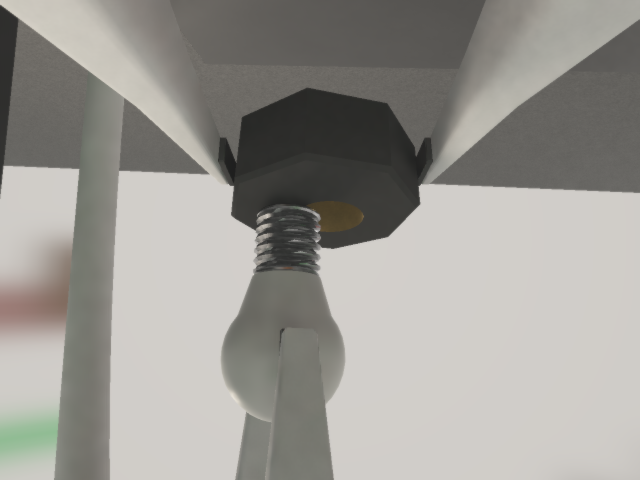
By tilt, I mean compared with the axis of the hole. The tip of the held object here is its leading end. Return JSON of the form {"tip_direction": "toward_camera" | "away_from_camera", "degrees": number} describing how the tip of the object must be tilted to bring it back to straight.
{"tip_direction": "away_from_camera", "degrees": 6}
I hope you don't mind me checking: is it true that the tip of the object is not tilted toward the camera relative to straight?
No
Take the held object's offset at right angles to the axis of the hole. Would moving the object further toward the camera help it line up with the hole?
No
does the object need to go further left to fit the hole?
no
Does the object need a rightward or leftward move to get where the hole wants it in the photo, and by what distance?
Rightward, 16.6 mm
